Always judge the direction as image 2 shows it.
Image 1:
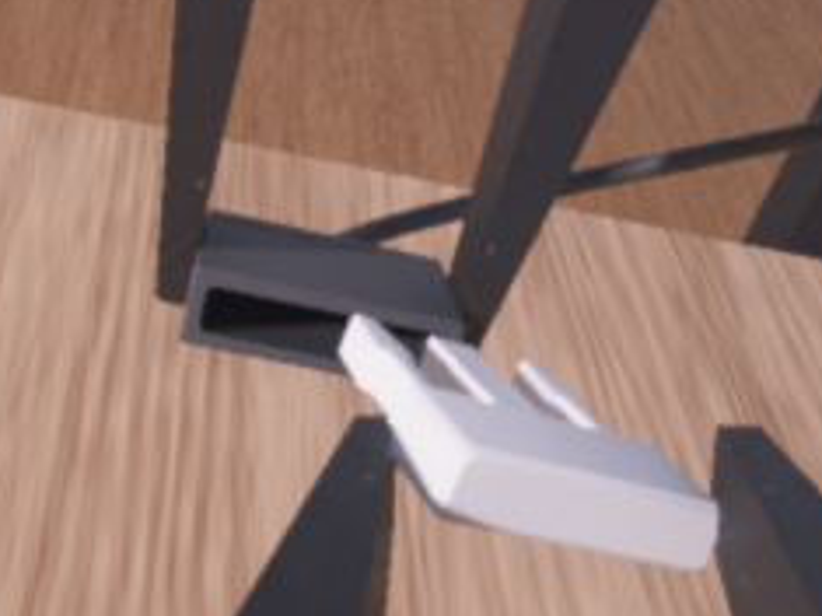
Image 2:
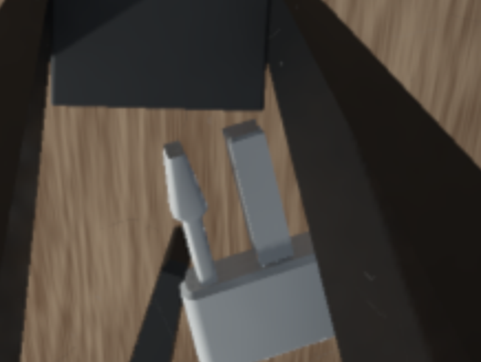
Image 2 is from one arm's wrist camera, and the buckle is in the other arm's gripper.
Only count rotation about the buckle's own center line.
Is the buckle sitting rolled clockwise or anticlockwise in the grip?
Anticlockwise
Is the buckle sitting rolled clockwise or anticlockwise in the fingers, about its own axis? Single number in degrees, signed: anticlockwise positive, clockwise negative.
23
